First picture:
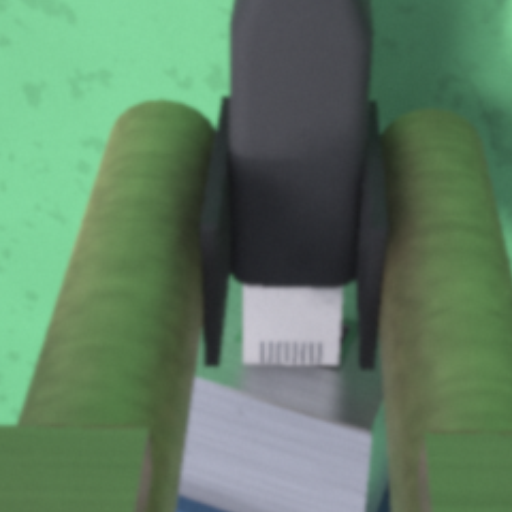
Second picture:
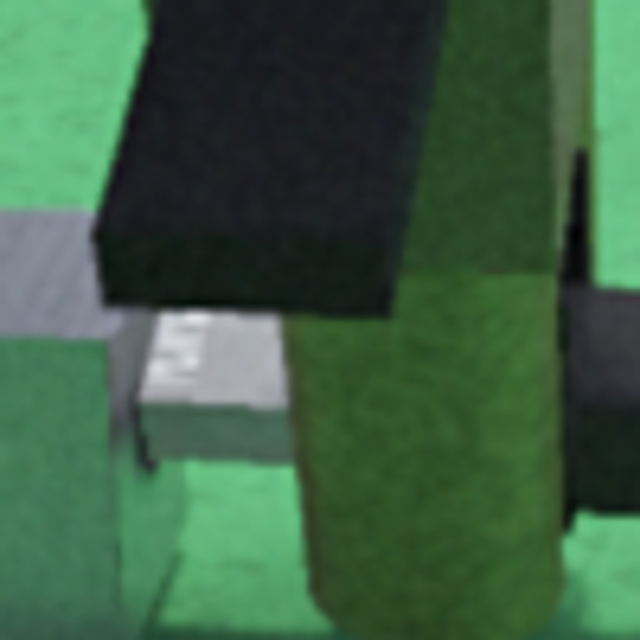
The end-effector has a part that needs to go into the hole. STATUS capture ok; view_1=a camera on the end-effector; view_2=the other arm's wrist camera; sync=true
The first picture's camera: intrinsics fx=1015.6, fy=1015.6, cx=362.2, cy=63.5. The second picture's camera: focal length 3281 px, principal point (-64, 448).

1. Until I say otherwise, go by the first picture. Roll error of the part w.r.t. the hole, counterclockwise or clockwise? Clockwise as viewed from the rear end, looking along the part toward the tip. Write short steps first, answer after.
Across its tip, its midline runs from (244, 345) to (337, 347)
Matched to the hole, that would run from (248, 333) to (334, 358)
So it's rolled about 20° counterclockwise
So: Counterclockwise

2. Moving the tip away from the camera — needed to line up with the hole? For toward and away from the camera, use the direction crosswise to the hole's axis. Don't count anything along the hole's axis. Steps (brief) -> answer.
The first picture: tip at (291, 346), hole at (298, 331)
The second picture: tip at (153, 376), hole at (152, 409)
Let g be the gap along the axis, d the offset away from the first picture's camera, and s the offset to the right in the first picture
s ≈ -0.9 mm
In the first picture it looks -1.7 mm out along the axis: 0.7 g + 0.71 d = -1.7
In the second picture it looks 0.0 mm out along the axis: 0.98 g + 0.14 d - 0.14 s = 0.0
Solving: g = 0.2 mm, d = -2.6 mm
So: Yes
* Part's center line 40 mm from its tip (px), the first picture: (300, 68)
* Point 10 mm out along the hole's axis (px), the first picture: (301, 272)
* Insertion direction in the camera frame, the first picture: [-0.06, 0.86, 0.50]
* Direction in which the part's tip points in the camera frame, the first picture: [-0.06, 0.87, 0.49]
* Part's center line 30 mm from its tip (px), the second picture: (543, 397)
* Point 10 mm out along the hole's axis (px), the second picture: (278, 414)
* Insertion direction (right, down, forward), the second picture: [-0.96, -0.05, 0.26]
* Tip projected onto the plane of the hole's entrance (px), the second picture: (150, 376)
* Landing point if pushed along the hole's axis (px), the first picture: (291, 347)
